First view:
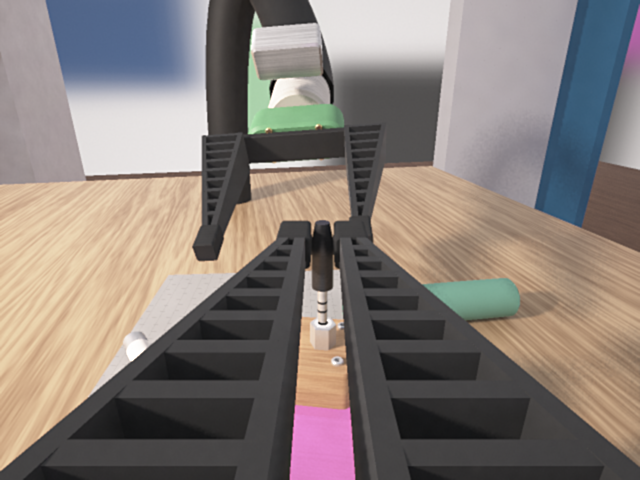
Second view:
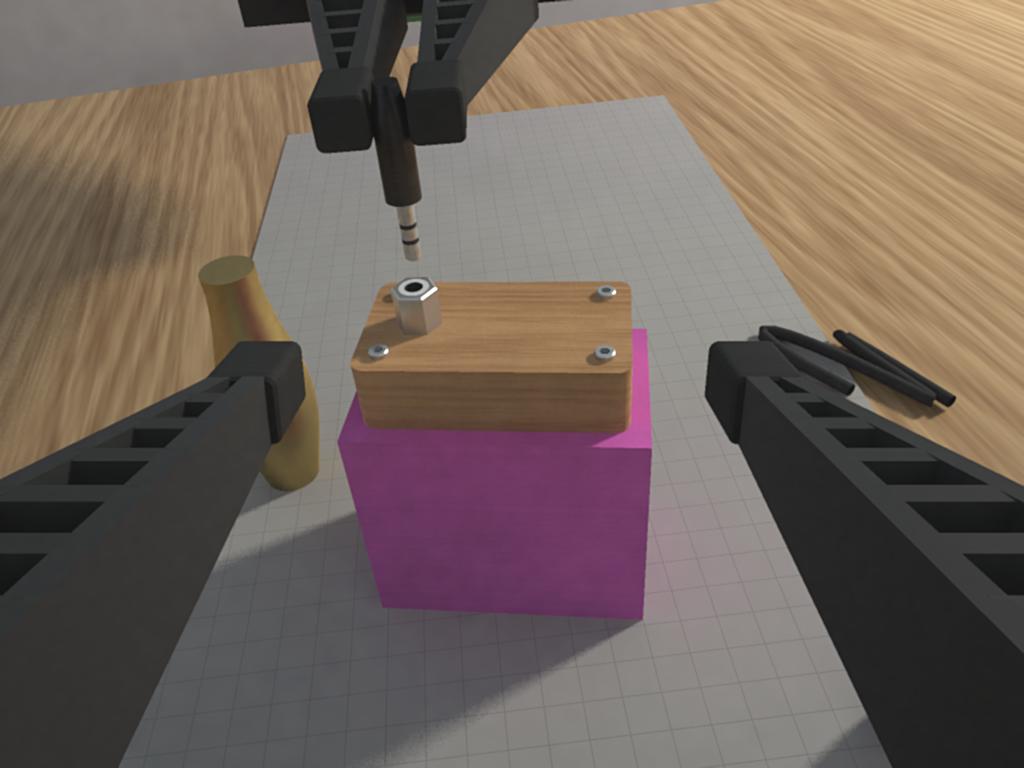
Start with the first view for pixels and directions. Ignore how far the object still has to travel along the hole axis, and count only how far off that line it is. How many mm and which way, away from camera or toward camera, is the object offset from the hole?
5 mm toward the camera.
